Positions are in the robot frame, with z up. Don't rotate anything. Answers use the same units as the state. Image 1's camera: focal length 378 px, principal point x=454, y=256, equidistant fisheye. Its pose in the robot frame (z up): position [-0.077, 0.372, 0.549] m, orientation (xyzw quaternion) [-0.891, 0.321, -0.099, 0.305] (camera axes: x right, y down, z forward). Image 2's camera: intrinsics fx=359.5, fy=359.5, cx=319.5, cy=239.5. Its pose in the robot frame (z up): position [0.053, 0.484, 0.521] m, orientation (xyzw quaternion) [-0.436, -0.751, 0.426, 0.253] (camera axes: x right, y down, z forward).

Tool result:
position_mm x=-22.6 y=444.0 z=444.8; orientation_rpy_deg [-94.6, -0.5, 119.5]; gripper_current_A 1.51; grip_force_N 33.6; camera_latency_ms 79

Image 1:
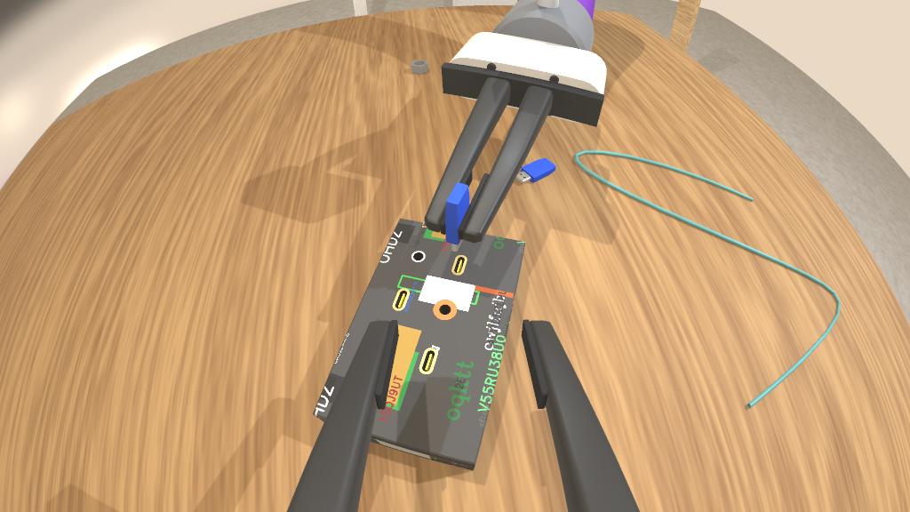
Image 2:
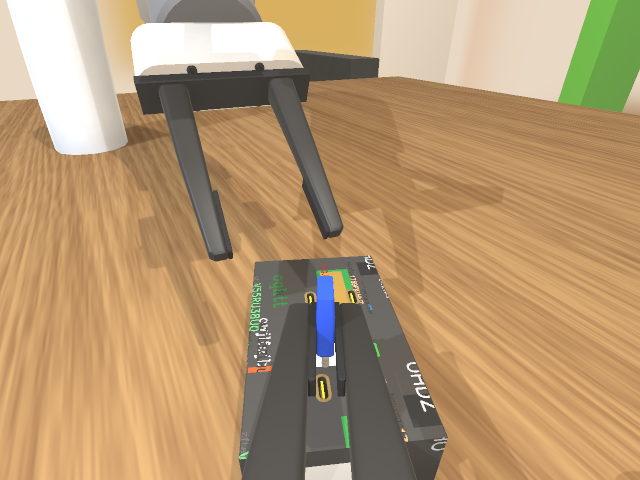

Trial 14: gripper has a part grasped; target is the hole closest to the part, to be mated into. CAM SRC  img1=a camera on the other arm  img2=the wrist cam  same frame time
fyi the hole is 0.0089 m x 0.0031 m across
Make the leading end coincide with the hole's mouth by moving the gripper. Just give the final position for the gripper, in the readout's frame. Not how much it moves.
x=-22.1 y=443.6 z=430.5

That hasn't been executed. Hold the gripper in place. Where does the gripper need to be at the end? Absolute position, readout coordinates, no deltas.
x=-22.6 y=444.0 z=444.8
